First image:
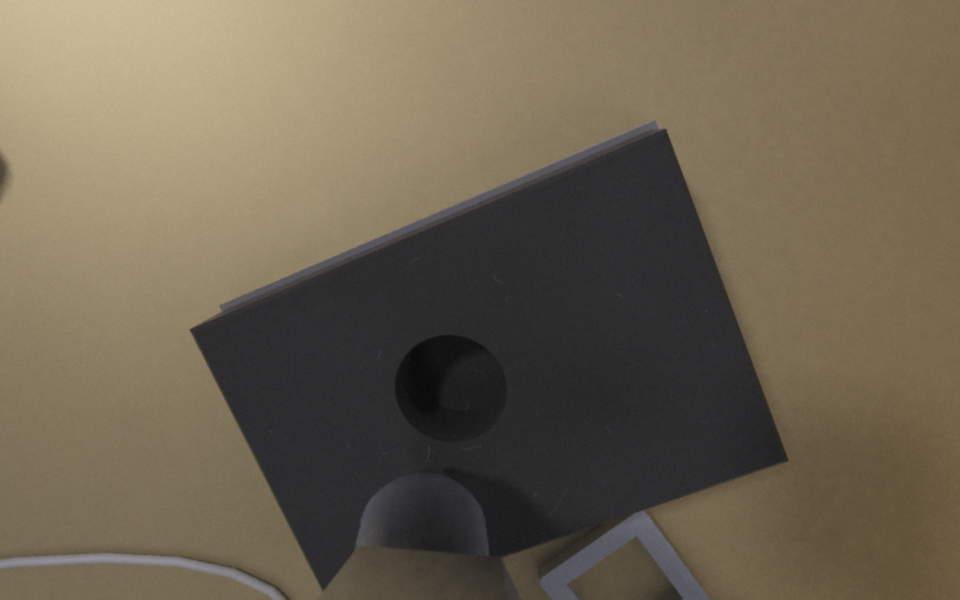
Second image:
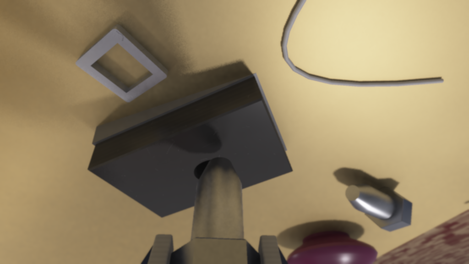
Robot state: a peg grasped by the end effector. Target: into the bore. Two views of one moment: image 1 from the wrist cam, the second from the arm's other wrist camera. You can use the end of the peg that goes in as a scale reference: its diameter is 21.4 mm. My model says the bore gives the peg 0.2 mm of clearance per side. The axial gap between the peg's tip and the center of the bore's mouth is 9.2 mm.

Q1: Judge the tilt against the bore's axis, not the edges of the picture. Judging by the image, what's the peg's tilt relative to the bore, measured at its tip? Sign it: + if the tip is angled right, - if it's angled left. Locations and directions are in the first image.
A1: -7.4°
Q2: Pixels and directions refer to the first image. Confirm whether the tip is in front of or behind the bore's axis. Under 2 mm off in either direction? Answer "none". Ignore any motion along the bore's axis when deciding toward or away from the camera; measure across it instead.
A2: Behind
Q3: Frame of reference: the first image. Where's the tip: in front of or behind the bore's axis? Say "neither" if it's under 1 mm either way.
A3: Behind
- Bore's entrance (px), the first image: [450, 389]
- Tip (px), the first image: [424, 496]
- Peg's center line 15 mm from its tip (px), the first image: [422, 539]
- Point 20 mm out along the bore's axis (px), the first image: [436, 429]
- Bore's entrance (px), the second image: [212, 171]
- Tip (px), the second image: [220, 164]
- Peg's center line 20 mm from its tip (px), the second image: [218, 199]
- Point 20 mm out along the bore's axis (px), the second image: [215, 202]
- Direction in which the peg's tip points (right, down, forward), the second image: [-0.02, -0.70, 0.72]
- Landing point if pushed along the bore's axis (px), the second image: [218, 150]
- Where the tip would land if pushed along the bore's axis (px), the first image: [431, 474]
